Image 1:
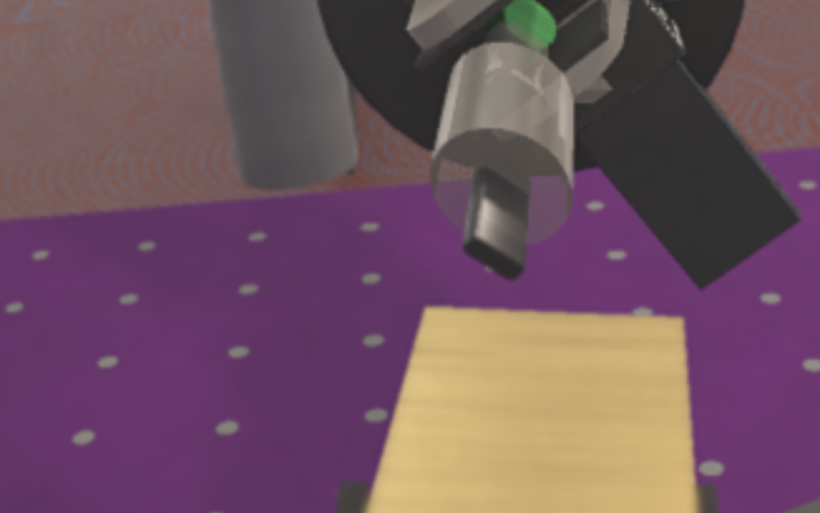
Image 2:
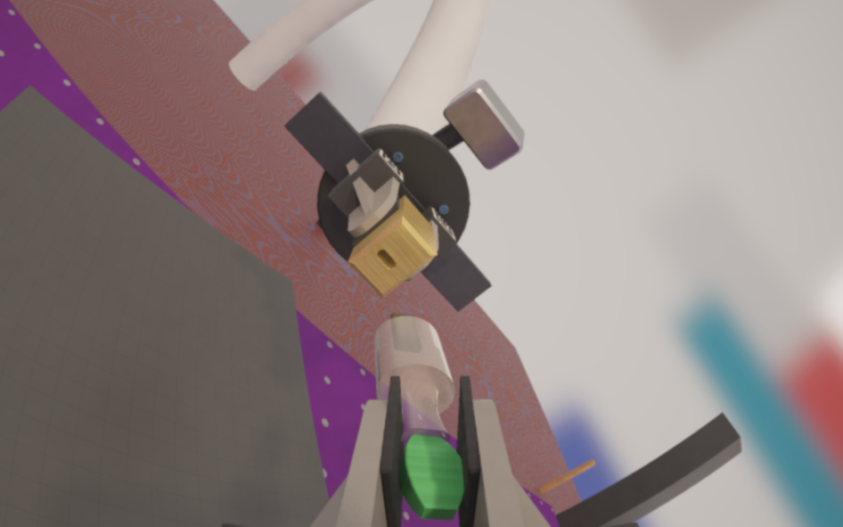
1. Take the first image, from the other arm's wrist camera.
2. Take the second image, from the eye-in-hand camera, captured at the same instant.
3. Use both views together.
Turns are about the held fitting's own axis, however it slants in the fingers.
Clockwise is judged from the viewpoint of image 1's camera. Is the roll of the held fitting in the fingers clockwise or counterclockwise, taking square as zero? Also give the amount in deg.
counterclockwise, 14°

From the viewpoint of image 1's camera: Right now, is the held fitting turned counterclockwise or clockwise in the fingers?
counterclockwise

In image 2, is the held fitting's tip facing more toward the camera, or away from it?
away
